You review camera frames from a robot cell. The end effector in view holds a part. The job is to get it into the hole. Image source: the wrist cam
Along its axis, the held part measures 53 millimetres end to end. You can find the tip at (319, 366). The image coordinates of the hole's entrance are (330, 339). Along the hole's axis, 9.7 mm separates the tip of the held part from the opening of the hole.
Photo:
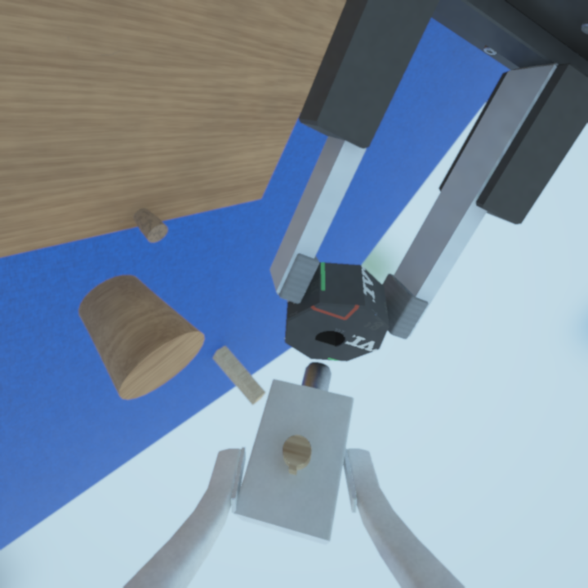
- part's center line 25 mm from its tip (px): (303, 434)
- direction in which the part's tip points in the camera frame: [0.24, -0.80, 0.55]
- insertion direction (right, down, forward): [0.04, -0.77, 0.64]
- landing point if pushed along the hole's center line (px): (319, 344)

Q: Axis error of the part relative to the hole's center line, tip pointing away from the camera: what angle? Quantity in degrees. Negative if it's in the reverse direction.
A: -3.9

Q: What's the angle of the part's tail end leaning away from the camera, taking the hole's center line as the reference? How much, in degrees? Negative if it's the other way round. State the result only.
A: 3.9

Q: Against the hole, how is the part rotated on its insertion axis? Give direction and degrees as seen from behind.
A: Anticlockwise 25.8°

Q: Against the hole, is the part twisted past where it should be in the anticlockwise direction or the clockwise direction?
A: anticlockwise

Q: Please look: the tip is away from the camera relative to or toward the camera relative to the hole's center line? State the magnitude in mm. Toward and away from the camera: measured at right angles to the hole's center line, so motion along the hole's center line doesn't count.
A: away, 3.3 mm

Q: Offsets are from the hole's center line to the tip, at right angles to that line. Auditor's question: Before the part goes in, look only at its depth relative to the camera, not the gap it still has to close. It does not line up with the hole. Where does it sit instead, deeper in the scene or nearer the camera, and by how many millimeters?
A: Deeper in the scene, 3.3 mm
